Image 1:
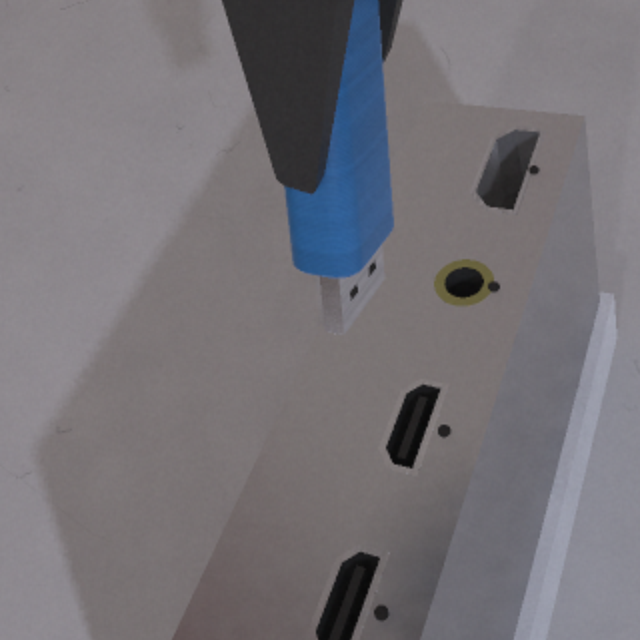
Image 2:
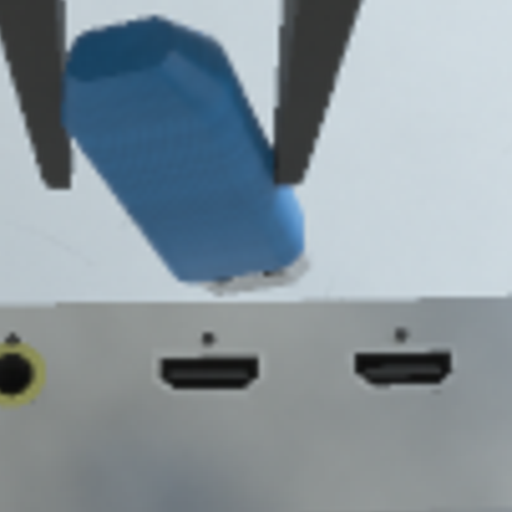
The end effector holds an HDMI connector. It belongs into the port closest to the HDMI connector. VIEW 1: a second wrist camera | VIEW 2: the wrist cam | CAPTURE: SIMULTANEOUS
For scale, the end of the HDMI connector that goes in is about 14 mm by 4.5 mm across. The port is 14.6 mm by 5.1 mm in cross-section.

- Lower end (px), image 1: (350, 304)
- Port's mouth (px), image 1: (411, 423)
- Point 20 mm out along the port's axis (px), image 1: (389, 345)
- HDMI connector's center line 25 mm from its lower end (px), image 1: (334, 135)
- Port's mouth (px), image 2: (209, 373)
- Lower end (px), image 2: (256, 274)
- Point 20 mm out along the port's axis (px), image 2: (215, 314)
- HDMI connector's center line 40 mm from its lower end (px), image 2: (149, 97)
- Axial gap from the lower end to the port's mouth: 34.3 mm
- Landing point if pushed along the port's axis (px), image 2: (239, 382)
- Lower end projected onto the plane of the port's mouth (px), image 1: (393, 445)
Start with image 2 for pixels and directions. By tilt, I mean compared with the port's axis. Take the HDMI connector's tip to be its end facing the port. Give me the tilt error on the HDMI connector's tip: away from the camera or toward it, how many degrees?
Away from the camera, 3°
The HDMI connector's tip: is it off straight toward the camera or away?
Away, by 3°.
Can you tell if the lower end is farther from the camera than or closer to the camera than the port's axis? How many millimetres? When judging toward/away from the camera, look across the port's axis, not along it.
Closer, 0.8 mm
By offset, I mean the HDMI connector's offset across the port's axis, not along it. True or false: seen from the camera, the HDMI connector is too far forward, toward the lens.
True
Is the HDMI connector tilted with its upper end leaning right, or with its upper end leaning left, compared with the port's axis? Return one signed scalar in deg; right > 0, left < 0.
-19
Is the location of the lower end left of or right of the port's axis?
Right
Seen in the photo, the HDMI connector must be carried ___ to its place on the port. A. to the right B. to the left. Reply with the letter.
B
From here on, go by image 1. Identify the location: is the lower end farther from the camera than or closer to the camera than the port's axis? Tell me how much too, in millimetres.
Closer, 2.8 mm
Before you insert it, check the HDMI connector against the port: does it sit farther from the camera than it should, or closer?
Closer
